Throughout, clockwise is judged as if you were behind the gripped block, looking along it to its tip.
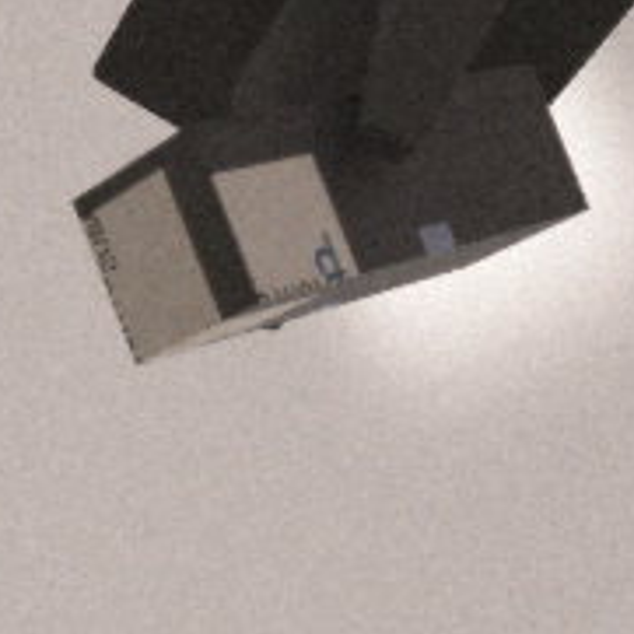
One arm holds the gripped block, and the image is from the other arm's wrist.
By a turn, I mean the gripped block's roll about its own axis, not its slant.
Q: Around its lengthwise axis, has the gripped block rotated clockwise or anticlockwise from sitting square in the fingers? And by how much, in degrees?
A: 22° anticlockwise
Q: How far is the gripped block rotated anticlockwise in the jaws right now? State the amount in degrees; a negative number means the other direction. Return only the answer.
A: 22
